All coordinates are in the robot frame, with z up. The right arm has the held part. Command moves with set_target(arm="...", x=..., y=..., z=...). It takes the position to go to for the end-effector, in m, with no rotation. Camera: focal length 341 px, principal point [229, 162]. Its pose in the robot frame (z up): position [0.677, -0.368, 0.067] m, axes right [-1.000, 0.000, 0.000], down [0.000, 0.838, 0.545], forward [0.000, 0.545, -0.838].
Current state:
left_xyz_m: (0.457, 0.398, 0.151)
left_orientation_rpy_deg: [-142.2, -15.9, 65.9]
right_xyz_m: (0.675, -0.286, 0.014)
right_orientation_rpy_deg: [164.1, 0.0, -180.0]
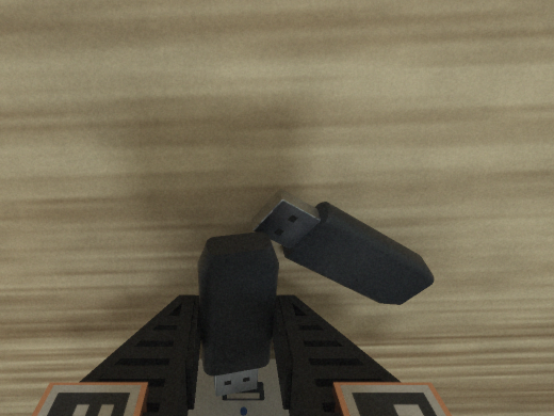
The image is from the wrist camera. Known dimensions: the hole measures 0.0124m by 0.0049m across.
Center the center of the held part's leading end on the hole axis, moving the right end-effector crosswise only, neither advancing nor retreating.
set_target(arm="right", x=0.673, y=-0.286, z=0.014)

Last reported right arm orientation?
[164.1, 0.0, -180.0]
